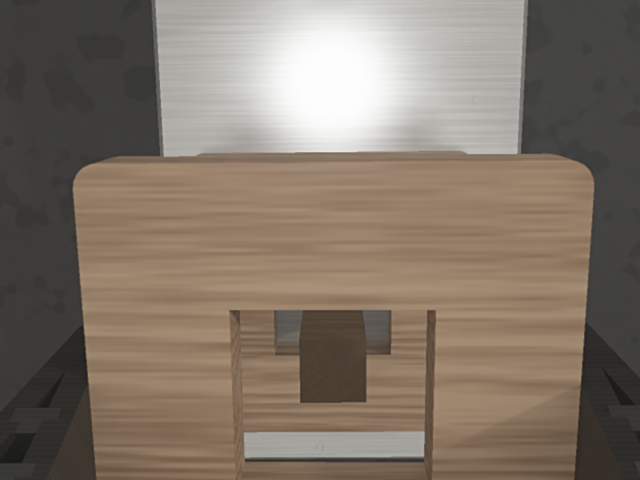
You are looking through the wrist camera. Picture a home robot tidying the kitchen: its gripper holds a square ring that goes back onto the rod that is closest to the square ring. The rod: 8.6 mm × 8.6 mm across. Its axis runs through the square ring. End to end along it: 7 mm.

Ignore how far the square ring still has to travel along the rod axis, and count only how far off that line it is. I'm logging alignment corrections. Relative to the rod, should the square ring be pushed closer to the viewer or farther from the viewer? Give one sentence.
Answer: It should be pushed farther from the viewer.
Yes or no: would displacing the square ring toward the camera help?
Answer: No
